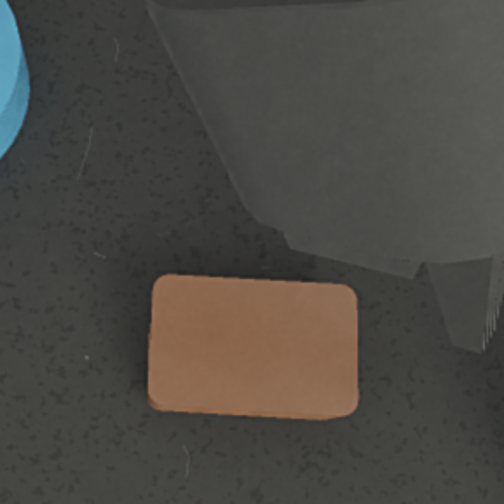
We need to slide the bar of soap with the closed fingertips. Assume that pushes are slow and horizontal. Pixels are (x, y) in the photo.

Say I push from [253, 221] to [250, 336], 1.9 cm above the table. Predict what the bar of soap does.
It slides along with almost no turn.
